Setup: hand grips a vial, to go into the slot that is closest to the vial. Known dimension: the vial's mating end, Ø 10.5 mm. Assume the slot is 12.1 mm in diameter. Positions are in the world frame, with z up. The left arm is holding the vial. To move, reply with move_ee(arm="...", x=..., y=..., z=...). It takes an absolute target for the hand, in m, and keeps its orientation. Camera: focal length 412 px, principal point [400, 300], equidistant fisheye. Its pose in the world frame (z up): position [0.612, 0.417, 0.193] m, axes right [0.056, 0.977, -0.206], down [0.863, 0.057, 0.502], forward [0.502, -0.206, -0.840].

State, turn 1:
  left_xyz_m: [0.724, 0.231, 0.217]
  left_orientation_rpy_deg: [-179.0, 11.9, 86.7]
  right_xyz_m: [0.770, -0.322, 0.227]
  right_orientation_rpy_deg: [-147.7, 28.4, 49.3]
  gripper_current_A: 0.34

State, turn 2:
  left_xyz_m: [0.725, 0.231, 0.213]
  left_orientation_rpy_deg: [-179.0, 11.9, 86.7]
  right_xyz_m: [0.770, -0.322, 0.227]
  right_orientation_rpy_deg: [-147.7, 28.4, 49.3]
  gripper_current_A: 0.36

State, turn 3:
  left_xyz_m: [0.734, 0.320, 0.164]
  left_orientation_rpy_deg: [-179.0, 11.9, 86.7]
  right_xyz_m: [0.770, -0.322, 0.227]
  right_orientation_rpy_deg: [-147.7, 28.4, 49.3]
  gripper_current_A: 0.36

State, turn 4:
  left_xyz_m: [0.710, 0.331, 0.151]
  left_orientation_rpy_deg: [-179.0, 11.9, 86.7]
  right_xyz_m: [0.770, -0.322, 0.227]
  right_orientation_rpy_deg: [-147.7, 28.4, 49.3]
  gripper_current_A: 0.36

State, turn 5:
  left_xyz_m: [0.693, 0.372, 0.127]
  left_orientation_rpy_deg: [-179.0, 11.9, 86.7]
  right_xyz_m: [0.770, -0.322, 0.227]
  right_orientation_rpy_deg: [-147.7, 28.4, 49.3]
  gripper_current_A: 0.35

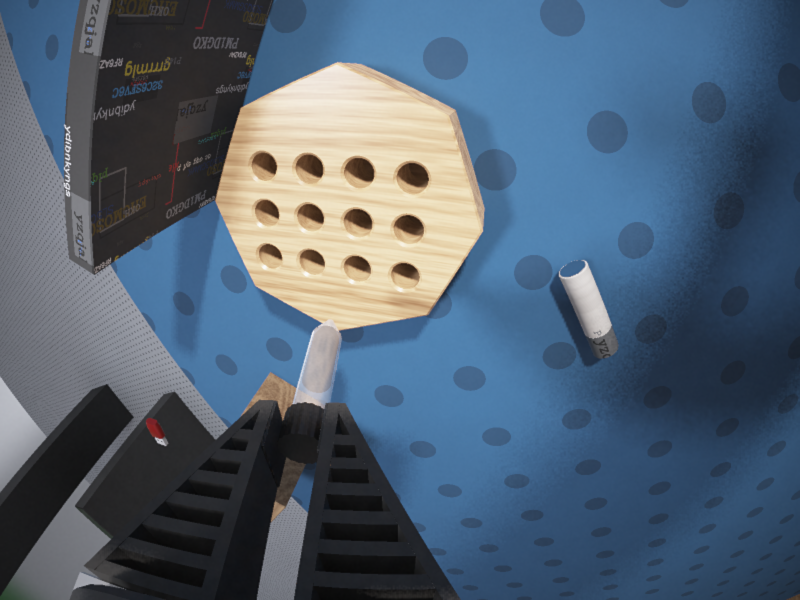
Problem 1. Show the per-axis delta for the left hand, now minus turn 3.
[-0.041, 0.052, -0.037]
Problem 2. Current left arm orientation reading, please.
[-179.0, 11.9, 86.7]
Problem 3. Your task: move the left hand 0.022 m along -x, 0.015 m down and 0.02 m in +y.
move_ee(arm="left", x=0.671, y=0.392, z=0.112)
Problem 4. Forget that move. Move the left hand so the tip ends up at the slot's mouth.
move_ee(arm="left", x=0.687, y=0.373, z=0.096)
